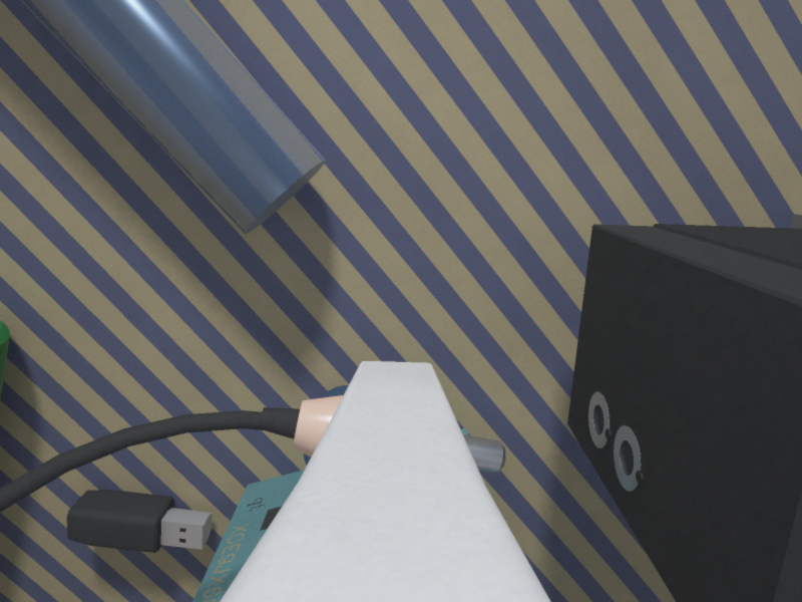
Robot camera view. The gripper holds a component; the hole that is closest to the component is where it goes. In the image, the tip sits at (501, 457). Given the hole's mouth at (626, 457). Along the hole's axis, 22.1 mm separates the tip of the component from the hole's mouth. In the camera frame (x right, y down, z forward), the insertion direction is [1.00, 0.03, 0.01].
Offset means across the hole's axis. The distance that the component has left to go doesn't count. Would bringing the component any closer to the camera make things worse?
Yes

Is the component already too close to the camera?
Yes

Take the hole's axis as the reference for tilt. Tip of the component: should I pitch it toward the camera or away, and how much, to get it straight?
Toward, 9°

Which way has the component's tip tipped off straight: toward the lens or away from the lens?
Away from the lens, by 9°.

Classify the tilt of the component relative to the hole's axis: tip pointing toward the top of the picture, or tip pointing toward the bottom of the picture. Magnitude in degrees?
7° down
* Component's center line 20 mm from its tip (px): (389, 439)
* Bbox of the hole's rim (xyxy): [619, 440, 634, 475]
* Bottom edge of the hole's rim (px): (628, 475)
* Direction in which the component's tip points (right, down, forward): [0.98, 0.19, 0.12]
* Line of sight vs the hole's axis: 67°
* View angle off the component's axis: 70°
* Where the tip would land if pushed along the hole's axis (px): (629, 461)
